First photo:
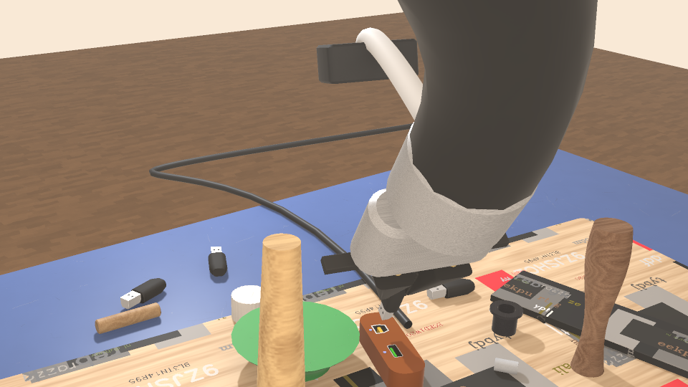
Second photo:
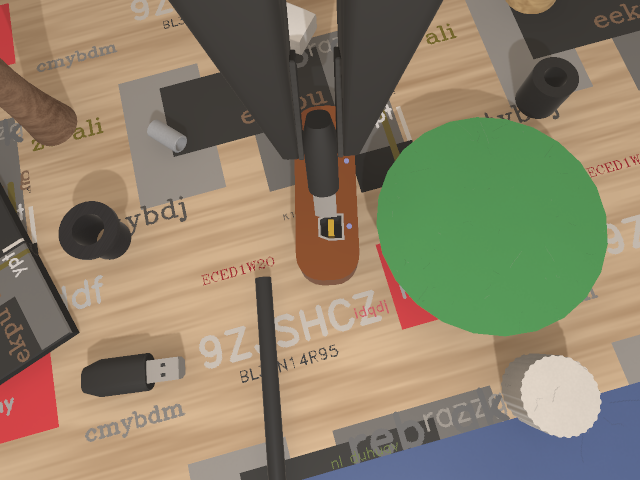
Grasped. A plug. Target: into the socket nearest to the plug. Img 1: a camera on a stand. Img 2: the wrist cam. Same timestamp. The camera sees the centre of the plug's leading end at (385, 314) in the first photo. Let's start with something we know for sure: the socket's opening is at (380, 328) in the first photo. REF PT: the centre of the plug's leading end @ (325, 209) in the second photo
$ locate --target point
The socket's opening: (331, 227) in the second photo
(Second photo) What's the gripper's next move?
Swing the plug's back end 27 deg to the near side, pivoting on its bottom. Move the plug 1.4 mm right and 3.0 mm to the near side. Then guide it straight in.
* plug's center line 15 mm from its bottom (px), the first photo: (390, 301)
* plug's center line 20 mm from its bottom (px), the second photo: (321, 164)
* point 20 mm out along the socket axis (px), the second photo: (330, 211)
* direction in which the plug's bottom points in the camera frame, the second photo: [0.07, 0.65, 0.76]
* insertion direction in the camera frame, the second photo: [0.04, 0.23, 0.97]
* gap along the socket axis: 12.4 mm
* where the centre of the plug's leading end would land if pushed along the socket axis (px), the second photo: (326, 219)
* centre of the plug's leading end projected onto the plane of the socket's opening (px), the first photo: (384, 330)
